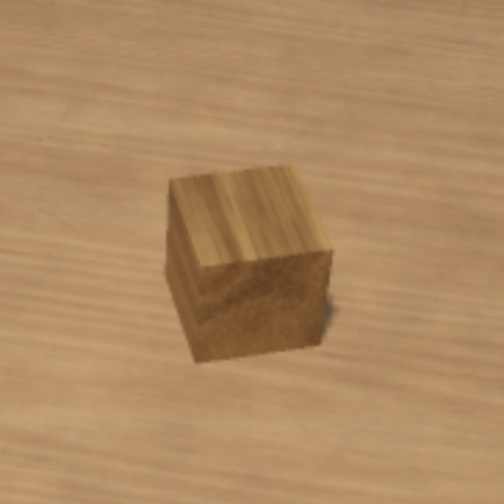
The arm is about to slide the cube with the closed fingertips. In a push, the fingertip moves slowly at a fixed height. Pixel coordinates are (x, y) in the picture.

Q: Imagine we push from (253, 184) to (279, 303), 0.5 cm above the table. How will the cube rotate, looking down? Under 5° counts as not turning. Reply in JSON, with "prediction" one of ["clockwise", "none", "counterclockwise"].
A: {"prediction": "clockwise"}
